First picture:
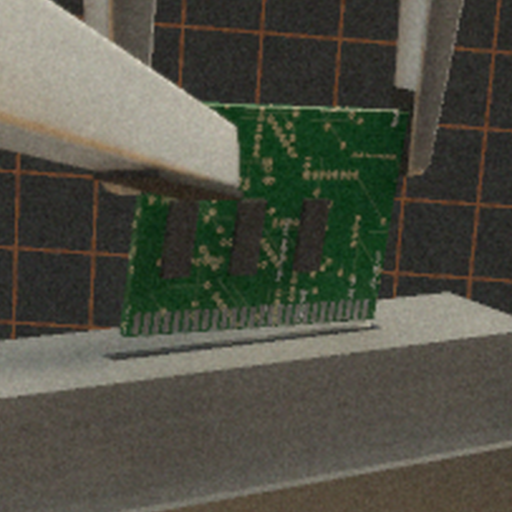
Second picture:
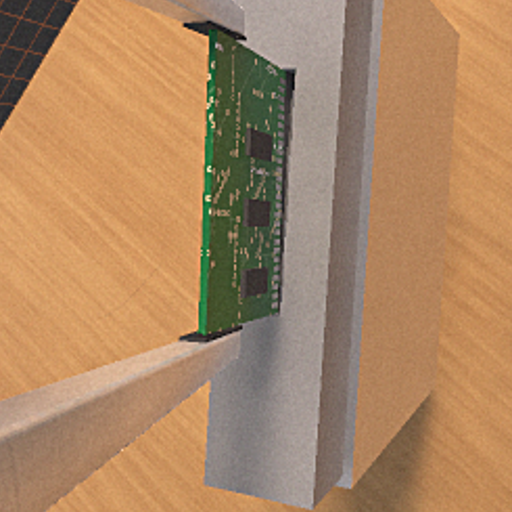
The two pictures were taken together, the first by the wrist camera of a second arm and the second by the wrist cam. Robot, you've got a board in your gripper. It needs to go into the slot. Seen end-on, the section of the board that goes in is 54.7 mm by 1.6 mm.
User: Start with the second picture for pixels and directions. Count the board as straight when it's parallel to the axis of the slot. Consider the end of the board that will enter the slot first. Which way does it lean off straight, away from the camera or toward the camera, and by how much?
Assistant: Away from the camera, 3°

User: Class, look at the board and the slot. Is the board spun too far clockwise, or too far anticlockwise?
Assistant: anticlockwise

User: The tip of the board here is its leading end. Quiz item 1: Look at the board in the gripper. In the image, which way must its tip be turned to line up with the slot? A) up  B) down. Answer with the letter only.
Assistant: A

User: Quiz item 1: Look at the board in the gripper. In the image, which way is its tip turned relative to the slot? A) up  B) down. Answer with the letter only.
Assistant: B

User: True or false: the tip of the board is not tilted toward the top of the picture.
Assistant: True
